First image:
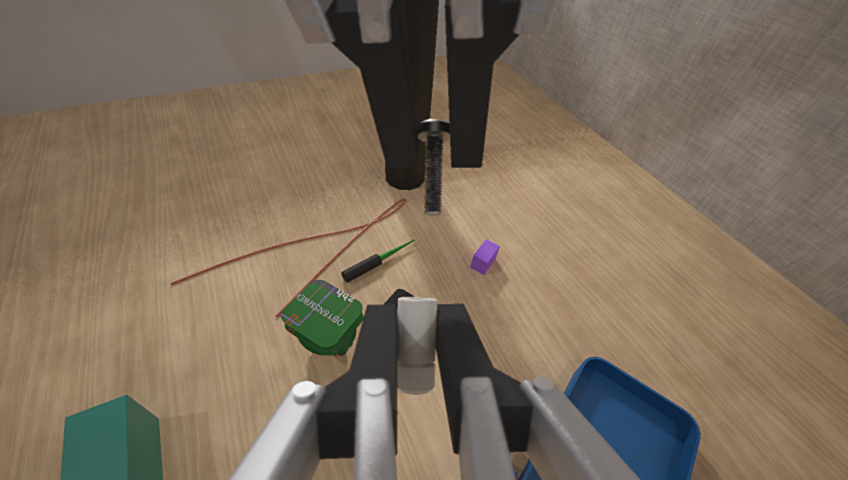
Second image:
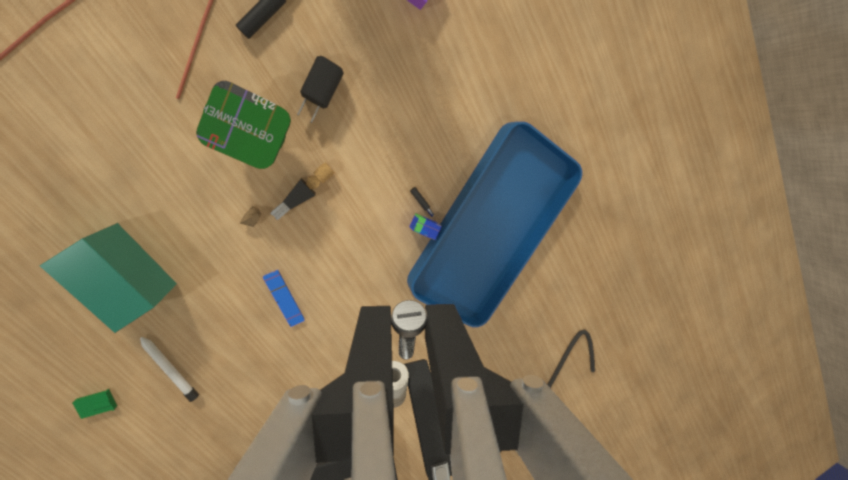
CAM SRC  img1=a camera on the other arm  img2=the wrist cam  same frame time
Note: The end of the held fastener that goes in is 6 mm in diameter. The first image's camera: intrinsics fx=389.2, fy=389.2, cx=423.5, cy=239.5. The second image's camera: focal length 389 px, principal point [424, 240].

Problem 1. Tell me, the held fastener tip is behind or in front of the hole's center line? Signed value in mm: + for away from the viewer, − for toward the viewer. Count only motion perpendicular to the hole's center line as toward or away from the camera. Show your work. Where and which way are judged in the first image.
The first image: tip at [432, 214], hole at [417, 298]
The second image: tip at [406, 352], hole at [393, 375]
Let g be the gap along the axis, d the offset away from the first image's camera, and s the offset to the right in the first image
s ≈ 4.1 mm
In the first image it looks 27.1 mm out along the axis: 1.0 g + 0.05 d = 27.1
In the second image it looks 8.0 mm out along the axis: 0.32 g + 0.93 d + 0.16 s = 8.0
Solving: g = 27.2 mm, d = -1.5 mm
Answer: -1.5
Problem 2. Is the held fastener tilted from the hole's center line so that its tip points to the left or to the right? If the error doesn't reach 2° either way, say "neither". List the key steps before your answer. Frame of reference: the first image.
Tip at [432, 214]
20 mm back along its center line: [434, 154]
If it were straight, that would be at [434, 154]
The difference has a component of 0.0 px to the right
At about 3.03 px/mm, that's 0.0 / 3.03 = 0.0 mm
Its rear end leans asin(0.0 / 20) = 0° that way
Answer: neither
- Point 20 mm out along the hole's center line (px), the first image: [419, 236]
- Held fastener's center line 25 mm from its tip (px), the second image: [408, 322]
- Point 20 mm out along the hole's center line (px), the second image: [394, 357]
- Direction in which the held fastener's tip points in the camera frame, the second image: [-0.07, 0.61, 0.79]
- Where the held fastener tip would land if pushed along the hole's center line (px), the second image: [403, 376]
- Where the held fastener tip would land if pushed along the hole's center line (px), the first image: [430, 299]
